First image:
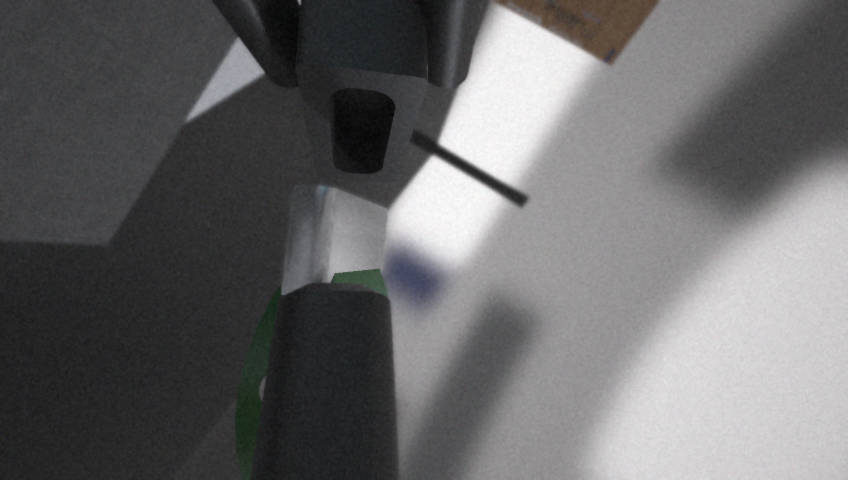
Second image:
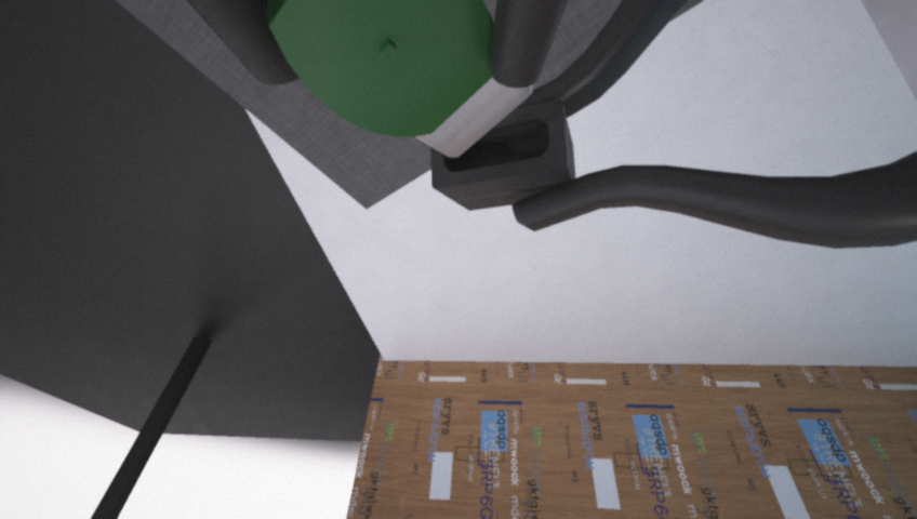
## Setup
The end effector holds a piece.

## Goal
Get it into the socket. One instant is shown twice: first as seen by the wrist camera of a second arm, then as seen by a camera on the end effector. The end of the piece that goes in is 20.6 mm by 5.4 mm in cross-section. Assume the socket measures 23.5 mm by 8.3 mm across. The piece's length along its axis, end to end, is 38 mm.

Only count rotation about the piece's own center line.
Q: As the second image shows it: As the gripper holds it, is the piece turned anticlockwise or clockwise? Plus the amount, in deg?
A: anticlockwise, 25 degrees
